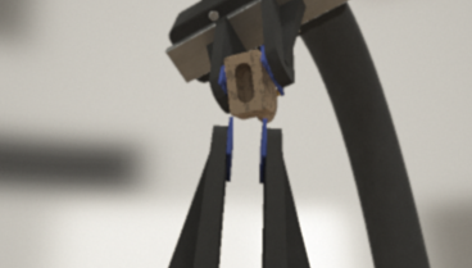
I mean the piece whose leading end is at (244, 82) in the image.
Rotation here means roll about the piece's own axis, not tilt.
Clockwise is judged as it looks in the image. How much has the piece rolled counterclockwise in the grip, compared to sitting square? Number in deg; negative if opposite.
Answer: -13
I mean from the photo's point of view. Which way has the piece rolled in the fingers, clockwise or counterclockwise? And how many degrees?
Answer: 13° clockwise
